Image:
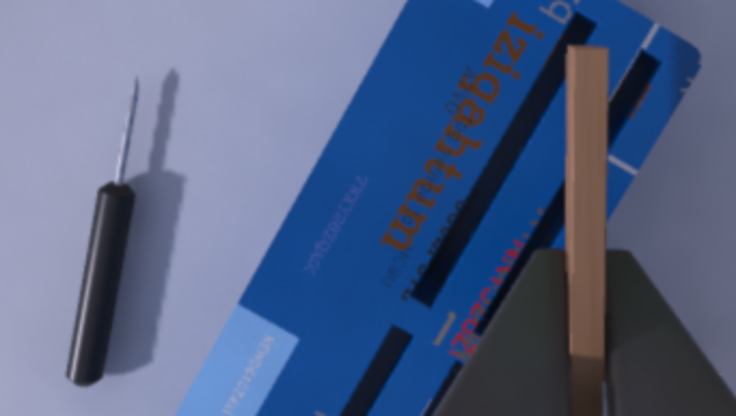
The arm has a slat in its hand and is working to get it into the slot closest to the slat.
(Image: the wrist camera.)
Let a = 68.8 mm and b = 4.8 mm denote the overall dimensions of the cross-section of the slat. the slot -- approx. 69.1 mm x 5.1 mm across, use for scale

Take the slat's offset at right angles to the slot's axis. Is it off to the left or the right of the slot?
right

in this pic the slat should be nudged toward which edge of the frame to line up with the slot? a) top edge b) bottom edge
a

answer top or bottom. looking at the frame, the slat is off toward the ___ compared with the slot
bottom

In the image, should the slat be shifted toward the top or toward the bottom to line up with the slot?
Toward the top

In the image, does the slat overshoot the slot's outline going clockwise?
No.
